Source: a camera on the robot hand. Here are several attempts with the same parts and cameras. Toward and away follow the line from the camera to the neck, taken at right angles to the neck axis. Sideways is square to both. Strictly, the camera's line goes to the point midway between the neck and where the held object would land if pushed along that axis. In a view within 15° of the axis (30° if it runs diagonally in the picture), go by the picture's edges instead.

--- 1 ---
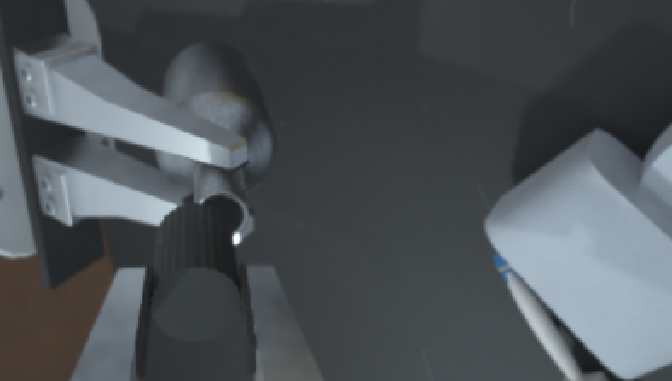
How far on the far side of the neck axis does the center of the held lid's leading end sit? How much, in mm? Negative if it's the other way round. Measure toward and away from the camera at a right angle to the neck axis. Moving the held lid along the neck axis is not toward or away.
3

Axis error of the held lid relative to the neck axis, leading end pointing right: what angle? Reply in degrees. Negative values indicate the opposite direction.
0
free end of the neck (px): (221, 216)

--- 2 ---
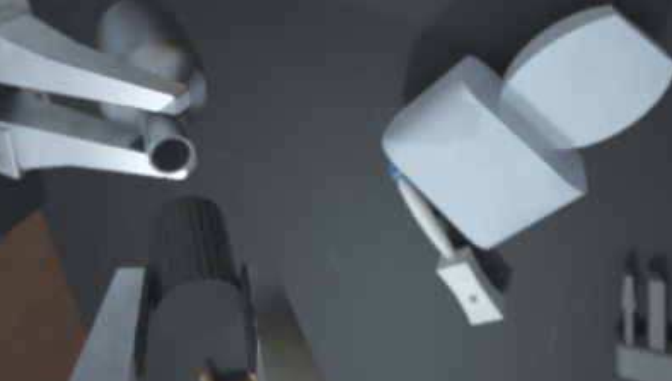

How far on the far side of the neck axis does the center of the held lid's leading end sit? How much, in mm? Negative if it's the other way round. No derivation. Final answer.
3

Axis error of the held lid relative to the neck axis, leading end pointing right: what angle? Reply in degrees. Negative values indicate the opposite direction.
4
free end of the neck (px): (171, 155)

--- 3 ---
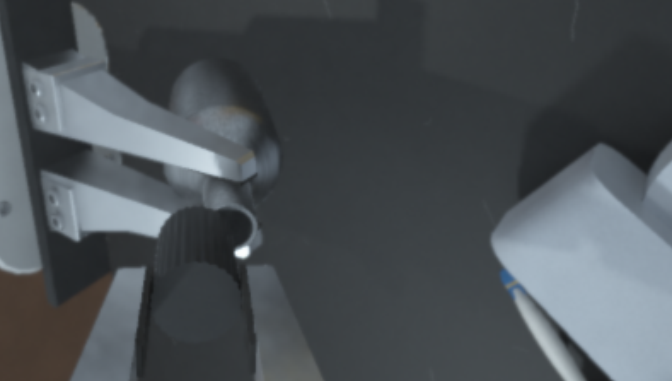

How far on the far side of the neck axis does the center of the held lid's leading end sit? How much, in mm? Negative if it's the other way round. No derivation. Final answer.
1

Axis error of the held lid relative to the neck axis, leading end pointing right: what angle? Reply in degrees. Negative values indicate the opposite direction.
0
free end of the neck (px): (231, 228)

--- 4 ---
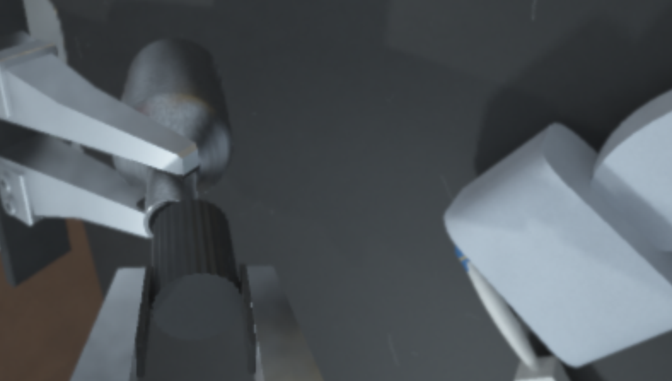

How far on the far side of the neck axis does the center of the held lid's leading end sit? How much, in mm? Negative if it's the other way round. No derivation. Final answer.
1

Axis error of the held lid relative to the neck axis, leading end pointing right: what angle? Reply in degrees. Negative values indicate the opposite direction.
-3
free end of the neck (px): (170, 223)

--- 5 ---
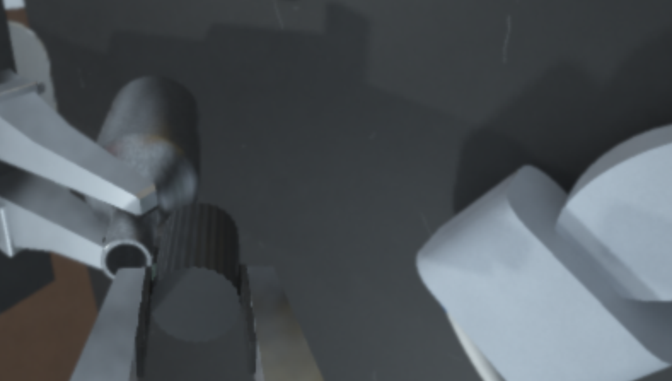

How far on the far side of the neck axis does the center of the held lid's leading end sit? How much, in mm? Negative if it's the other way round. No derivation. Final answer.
-12

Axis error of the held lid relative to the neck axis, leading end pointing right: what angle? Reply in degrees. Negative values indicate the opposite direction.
3
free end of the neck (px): (126, 261)

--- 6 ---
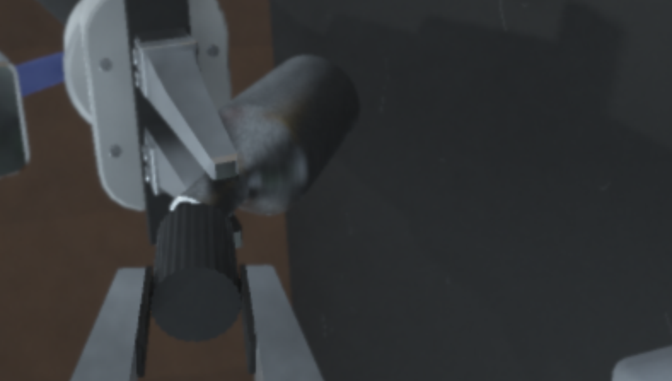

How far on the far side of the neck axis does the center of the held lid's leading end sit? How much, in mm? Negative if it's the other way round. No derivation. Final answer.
-4

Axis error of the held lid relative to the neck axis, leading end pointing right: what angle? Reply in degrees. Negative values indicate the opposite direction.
-25
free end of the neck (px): (190, 220)

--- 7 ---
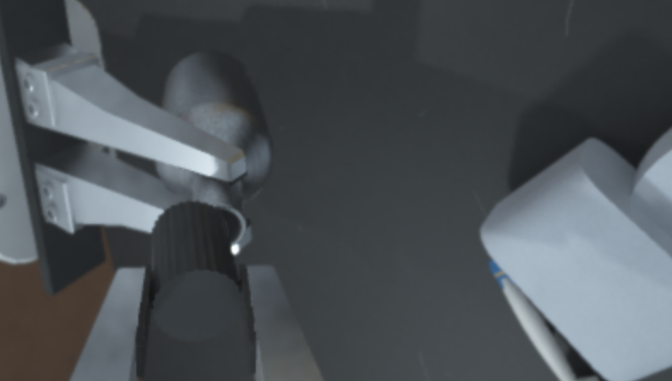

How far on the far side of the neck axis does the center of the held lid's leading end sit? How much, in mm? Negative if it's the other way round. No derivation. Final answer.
-1

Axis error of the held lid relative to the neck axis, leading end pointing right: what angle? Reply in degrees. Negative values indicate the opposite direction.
-5
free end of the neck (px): (220, 228)

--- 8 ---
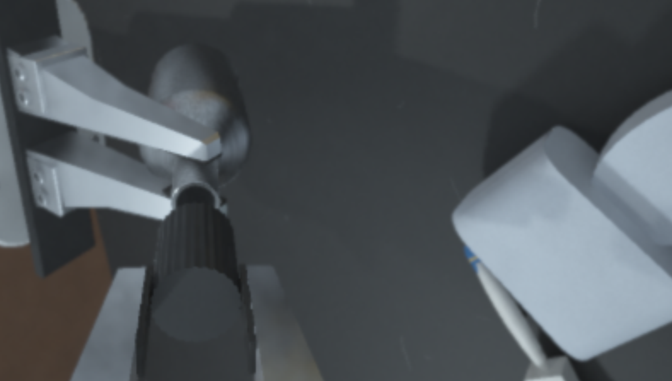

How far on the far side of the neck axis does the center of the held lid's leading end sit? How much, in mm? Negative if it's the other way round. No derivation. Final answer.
0

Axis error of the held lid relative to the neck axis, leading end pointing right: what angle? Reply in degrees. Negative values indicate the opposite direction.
0
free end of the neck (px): (195, 203)
